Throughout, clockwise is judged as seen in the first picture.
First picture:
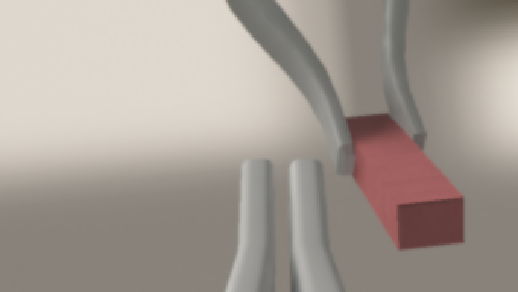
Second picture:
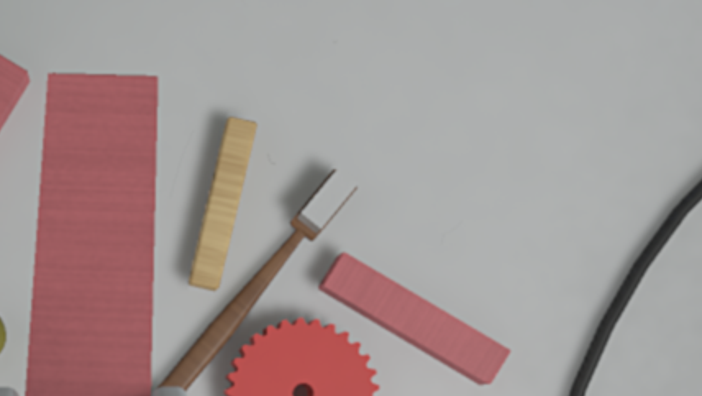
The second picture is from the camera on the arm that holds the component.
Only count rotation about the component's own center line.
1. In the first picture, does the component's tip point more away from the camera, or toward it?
Toward
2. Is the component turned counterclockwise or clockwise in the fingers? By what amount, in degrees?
1° clockwise
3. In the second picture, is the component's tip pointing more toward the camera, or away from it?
Away
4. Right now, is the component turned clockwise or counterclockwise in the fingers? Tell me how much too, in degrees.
1° clockwise
